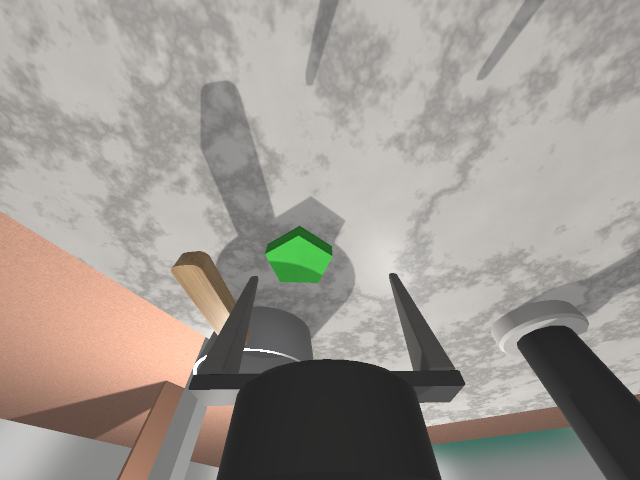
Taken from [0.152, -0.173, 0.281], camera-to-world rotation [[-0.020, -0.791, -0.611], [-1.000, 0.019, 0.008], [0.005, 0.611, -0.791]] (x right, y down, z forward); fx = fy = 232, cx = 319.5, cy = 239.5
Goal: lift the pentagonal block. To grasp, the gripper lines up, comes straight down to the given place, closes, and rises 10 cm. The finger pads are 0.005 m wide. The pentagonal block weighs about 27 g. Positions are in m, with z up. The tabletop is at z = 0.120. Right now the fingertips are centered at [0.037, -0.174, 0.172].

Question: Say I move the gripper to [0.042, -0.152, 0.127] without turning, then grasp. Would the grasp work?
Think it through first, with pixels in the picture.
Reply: Open fingertips: [241, 232] and [349, 230]
Their height above the table: 0.007 m
Way in: clear.
The fingers overlap it by 0.007 m from their tips.
They meet a corner or a slope.
That's too steep for friction to hold.
Answer: No
